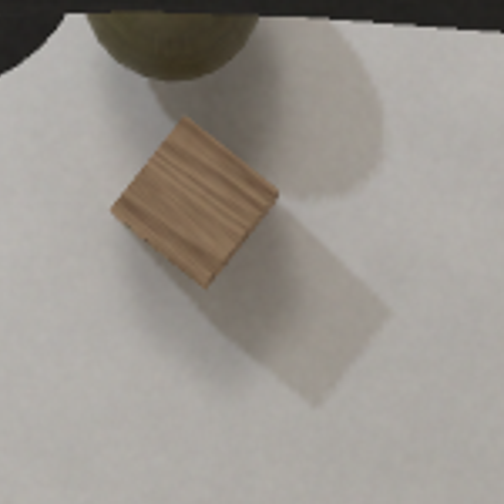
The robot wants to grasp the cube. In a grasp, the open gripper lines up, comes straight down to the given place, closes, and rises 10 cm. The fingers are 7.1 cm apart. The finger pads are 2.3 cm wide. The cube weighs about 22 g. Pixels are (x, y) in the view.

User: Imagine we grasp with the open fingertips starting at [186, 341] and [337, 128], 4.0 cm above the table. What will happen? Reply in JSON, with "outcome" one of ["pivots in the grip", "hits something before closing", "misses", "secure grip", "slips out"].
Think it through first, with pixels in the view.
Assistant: Way in: clear.
Between the pads: nothing. They close 0.7 cm short of it.
Answer: {"outcome": "misses"}
